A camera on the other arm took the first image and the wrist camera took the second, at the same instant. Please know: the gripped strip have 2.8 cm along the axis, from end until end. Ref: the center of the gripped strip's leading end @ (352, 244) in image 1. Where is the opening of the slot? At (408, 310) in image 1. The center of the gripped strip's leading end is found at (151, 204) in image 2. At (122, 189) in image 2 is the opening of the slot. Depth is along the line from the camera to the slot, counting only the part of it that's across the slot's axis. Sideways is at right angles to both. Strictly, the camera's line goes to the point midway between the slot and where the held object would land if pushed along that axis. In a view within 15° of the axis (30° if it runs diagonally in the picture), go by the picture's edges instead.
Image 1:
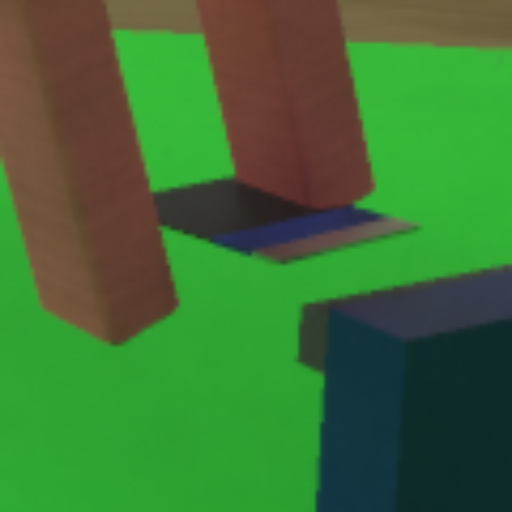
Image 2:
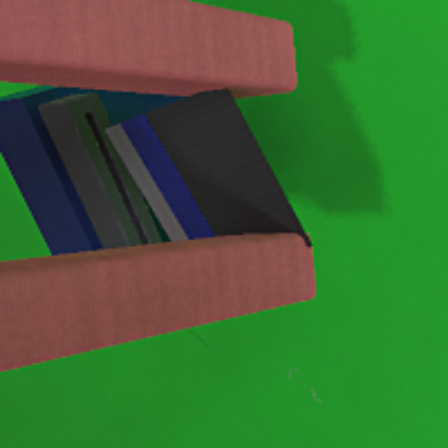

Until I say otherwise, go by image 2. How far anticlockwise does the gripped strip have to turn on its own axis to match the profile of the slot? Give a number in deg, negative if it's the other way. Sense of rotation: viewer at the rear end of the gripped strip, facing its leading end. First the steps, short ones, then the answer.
Across its leading end, its midline runs from (107, 131) to (192, 272)
Matched to the slot, that would run from (109, 131) to (190, 273)
So it's rolled about 1° anticlockwise
Answer: -1
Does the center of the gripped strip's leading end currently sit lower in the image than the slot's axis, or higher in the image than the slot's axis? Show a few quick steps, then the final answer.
Leading end at (151, 204), slot at (122, 189)
Gap along the axis ≈ 10.9 mm
Pushed straight in, it lands at (105, 207)
Its miss has a component of 16.9 px toward the bottom of the picture
Scale that way ≈ 5.87 px/mm
Offset = 16.9 / 5.87 = 2.9 mm
Answer: lower
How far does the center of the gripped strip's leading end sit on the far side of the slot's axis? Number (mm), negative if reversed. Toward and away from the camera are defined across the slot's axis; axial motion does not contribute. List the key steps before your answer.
Image 2: leading end at (151, 204), slot at (122, 189)
Image 1: leading end at (352, 244), slot at (408, 310)
Let g be the gap along the axis, d the offset away from image 2's camera, and s the offset downward in image 2
s ≈ 2.9 mm
In image 2 it looks 3.7 mm out along the axis: 0.61 g + 0.79 d - 0.01 s = 3.7
In image 1 it looks 8.5 mm out along the axis: 0.75 g - 0.45 d - 0.48 s = 8.5
Solving: g = 10.9 mm, d = -3.7 mm
Answer: -3.7
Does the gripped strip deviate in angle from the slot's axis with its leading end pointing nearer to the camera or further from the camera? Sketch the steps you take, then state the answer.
Leading end at (151, 204)
20 mm back along its center line: (233, 178)
If it were straight, that would be at (244, 199)
The difference has a component of 6.5 px nearer to the camera
At about 5.11 px/mm, that's 6.5 / 5.11 = 1.3 mm
Its rear end leans asin(1.3 / 20) = 4° that way, so its leading end points further from the camera
Answer: further
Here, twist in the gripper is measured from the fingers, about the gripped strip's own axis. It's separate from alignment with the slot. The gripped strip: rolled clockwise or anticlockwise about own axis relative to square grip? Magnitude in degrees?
21 degrees anticlockwise
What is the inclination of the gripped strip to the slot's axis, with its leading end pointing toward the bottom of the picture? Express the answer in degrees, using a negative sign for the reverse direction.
9
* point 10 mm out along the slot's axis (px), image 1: (345, 285)
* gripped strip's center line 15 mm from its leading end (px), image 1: (251, 213)
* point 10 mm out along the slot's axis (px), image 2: (164, 186)
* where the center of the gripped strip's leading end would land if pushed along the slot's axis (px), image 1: (420, 270)
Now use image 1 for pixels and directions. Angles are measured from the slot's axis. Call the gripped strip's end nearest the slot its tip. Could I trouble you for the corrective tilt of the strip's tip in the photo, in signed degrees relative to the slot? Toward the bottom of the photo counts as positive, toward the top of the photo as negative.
+3°
